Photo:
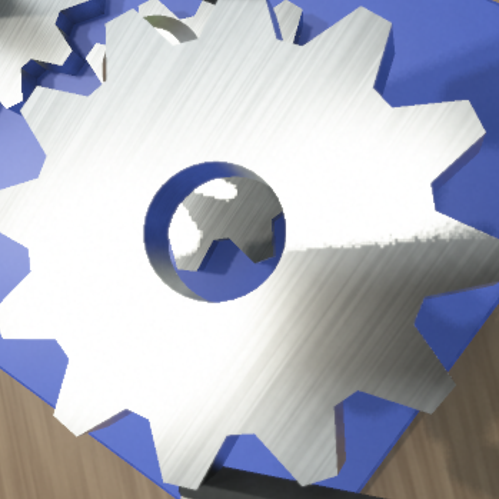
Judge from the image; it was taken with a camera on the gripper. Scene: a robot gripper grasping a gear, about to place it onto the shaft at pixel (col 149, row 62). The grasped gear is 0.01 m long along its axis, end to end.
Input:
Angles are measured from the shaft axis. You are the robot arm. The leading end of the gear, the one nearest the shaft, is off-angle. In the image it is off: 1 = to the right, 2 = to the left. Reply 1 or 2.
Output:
1
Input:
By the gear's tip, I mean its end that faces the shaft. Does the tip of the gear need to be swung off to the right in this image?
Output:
No.
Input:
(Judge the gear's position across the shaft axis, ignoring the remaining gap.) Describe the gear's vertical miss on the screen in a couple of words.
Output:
Too far down
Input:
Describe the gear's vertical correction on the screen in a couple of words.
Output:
Move it up
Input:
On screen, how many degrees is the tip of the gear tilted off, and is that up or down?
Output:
4°, down
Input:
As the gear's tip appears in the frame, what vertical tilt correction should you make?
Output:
Tip tilted up
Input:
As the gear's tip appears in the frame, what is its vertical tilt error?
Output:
Tip tilted down
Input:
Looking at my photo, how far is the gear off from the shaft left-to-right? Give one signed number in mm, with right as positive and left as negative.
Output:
+9 mm
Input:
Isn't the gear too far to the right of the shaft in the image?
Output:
Yes
